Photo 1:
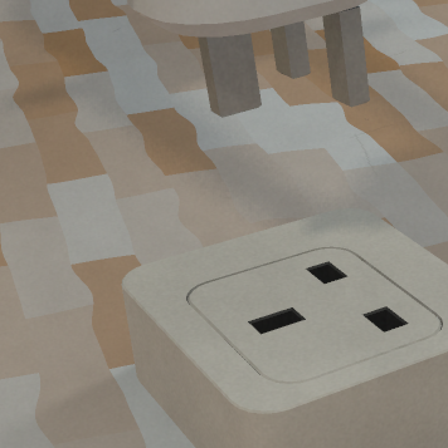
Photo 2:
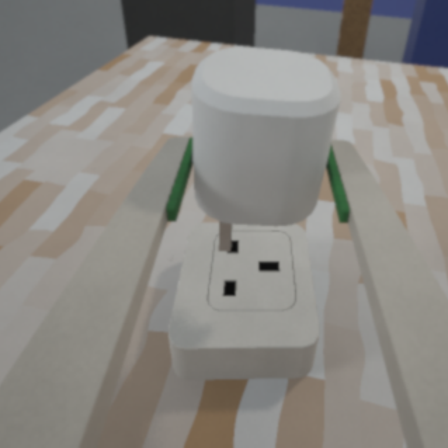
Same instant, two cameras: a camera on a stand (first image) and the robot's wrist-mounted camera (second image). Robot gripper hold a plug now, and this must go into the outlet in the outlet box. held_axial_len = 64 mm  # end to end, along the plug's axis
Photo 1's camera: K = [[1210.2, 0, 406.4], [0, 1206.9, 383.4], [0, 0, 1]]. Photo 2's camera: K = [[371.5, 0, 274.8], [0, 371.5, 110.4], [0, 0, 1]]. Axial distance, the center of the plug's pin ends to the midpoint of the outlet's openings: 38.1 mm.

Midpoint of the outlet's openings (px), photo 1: [312, 309]
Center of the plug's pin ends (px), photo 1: [274, 100]
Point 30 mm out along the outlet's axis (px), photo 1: [302, 161]
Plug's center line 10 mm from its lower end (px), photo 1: [266, 44]
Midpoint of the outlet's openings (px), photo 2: [252, 266]
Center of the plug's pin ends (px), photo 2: [253, 221]
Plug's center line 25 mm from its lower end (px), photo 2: [258, 171]
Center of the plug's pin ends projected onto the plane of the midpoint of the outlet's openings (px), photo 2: [250, 286]
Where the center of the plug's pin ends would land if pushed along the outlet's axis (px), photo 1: [289, 286]

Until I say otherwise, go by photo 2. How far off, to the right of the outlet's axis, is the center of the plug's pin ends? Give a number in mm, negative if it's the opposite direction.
0

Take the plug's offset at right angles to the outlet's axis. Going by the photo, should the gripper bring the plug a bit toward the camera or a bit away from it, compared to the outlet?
A bit away from the camera, 10 mm.

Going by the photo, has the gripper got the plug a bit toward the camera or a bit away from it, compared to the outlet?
A bit toward the camera, 10 mm.

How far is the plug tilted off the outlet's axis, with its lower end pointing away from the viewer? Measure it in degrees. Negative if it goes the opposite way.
4

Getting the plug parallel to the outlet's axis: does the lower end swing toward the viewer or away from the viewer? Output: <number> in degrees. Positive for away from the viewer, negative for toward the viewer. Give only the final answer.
-4

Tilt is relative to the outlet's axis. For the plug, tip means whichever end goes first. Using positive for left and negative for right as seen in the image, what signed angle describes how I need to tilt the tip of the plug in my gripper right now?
-2°

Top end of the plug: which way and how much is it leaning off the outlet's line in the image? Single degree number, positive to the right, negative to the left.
2°

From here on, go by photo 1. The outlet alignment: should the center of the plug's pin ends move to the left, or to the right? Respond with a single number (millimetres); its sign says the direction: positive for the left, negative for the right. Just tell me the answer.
-4
